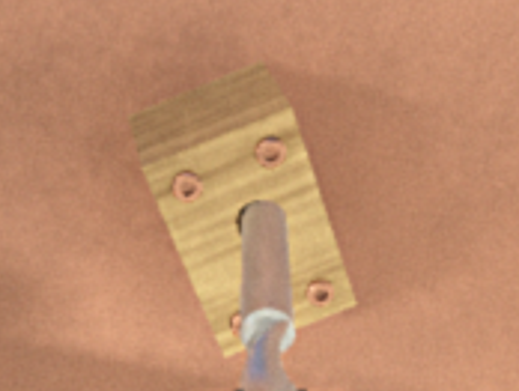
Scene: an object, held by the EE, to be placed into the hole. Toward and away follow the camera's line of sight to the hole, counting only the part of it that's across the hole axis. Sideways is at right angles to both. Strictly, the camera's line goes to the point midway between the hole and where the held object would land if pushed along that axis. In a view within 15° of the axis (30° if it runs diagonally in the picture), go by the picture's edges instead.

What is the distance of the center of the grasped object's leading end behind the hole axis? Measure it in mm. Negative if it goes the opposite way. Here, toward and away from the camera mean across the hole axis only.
-5
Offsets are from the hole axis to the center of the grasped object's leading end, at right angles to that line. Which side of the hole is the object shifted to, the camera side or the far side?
The camera side, 5 mm.
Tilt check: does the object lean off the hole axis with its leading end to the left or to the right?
Right
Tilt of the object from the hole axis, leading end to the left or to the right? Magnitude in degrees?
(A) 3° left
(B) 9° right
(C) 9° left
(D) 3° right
B
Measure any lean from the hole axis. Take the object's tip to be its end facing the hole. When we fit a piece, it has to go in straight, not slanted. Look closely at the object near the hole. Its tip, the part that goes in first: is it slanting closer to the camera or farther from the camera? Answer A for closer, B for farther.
B
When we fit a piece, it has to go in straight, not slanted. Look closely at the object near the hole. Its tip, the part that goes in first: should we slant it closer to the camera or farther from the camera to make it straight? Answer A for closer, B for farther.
A
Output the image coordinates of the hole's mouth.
(257, 221)
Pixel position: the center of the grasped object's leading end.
(264, 219)
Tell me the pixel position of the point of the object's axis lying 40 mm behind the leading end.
(267, 347)
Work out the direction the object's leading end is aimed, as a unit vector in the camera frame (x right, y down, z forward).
[0.00, -0.57, 0.82]
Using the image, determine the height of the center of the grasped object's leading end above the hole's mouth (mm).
11 mm
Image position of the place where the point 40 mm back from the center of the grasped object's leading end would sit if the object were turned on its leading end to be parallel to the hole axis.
(325, 352)
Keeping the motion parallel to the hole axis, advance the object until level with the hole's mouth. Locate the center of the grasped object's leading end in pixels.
(251, 191)
